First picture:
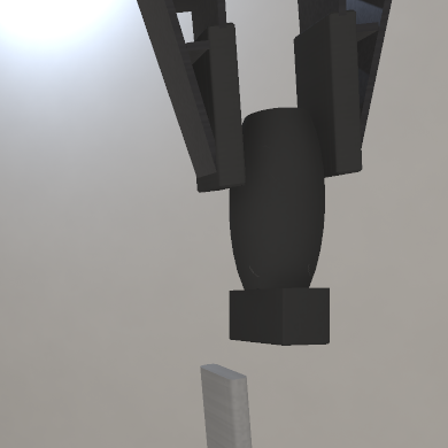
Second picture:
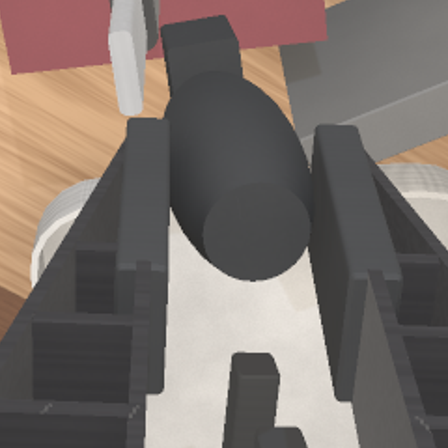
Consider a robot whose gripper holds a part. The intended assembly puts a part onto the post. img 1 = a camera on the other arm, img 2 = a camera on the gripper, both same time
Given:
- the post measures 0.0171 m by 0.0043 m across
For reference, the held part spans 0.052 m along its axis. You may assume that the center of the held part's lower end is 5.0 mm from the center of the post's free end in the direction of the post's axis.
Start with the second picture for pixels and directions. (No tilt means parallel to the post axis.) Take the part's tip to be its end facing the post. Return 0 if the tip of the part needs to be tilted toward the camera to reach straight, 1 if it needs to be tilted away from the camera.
0
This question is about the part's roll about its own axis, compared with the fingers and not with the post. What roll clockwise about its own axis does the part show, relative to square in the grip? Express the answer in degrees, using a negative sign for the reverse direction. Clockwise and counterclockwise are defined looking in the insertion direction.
-10.3
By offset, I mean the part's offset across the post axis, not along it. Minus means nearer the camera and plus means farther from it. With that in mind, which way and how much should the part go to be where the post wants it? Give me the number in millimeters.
+0.9 mm
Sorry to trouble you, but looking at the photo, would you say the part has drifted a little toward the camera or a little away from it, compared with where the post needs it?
toward
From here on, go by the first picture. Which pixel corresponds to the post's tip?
[222, 371]
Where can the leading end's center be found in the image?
[275, 341]
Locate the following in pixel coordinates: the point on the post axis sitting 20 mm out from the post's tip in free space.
[215, 285]
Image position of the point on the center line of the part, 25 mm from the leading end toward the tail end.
[275, 234]
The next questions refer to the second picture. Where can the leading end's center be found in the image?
[202, 84]
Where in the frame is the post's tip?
[125, 74]
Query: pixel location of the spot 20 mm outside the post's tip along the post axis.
[120, 130]
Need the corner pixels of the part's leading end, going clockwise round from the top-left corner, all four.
[159, 24], [226, 13], [243, 141], [178, 153]
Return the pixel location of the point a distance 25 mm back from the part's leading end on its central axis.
[224, 144]
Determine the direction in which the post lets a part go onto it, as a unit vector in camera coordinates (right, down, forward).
[0.02, -0.38, 0.93]
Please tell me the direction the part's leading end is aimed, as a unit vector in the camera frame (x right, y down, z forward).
[-0.09, -0.28, 0.96]
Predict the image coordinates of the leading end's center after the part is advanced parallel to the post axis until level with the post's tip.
[201, 71]
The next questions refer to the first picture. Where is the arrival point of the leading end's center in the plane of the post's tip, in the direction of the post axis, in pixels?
[277, 362]
